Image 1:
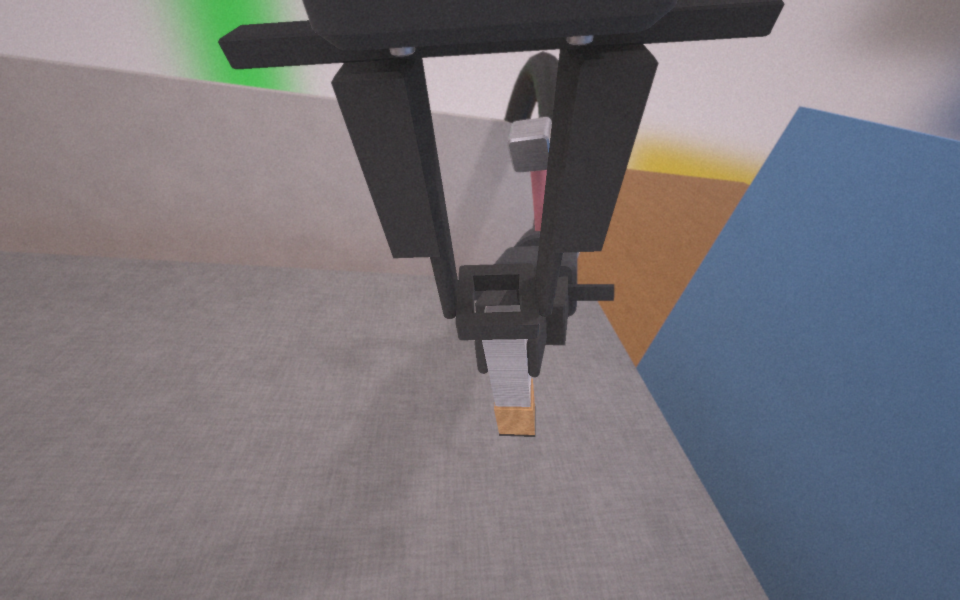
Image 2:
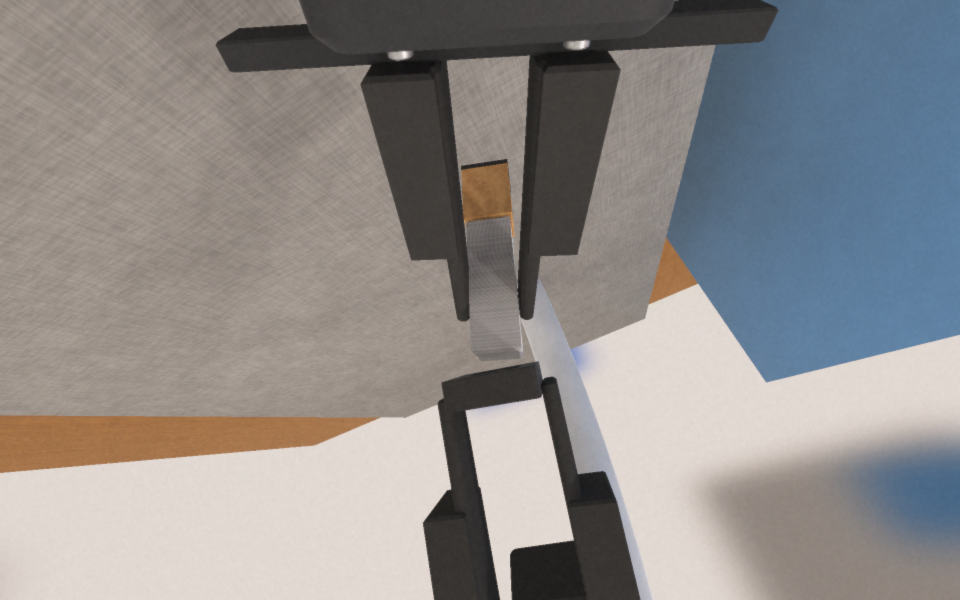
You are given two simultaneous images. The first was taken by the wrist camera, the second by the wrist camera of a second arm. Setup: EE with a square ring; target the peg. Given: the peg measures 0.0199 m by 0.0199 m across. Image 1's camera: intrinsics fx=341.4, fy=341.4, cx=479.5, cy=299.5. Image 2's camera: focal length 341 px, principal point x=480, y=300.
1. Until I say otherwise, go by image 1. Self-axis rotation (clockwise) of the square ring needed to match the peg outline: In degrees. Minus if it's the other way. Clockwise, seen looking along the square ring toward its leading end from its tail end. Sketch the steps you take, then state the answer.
Across its leading end, its midline runs from x=459, y=308 to x=534, y=306
Matched to the peg, that would run from x=460, y=306 to x=535, y=309
So it's rolled about 5° counterclockwise
Final answer: 5
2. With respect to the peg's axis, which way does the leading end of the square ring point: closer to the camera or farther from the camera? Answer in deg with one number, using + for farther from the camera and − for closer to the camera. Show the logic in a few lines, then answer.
If it were straight, the square ring would be seen about 49° from end-on
It's seen about 37° from end-on
Its tail end leans 49 - 37 = 12° closer to the camera, so its leading end points farther from the camera
Final answer: 12
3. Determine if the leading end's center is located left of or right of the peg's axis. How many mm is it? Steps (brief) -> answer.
Leading end at x=497, y=307, peg at x=503, y=317
Gap along the axis ≈ 5.8 mm
Pushed straight on, it lands at x=498, y=316
Its miss has a component of 4.4 px left
Scale that way ≈ 2.08 px/mm
Offset = 4.4 / 2.08 = 2.1 mm
Final answer: left, 2.1 mm
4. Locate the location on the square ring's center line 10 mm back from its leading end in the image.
x=496, y=294
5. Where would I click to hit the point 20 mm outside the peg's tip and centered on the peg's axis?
x=498, y=284
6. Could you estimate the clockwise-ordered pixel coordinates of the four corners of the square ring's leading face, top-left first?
x=461, y=280, x=531, y=278, x=538, y=339, x=458, y=340
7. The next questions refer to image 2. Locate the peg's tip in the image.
x=498, y=356
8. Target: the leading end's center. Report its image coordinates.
x=494, y=370
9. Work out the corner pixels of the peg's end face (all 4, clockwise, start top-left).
x=474, y=354, x=518, y=350, x=520, y=358, x=481, y=361
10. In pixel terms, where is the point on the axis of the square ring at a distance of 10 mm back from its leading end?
x=499, y=395
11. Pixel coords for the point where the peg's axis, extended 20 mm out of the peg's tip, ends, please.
x=502, y=406
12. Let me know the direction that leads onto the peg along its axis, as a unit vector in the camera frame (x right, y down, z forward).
[-0.05, -0.94, 0.34]
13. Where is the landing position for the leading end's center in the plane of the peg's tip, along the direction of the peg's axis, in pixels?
x=493, y=356
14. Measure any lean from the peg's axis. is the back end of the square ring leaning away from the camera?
yes
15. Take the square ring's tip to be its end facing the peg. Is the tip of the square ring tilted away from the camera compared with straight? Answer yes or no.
no
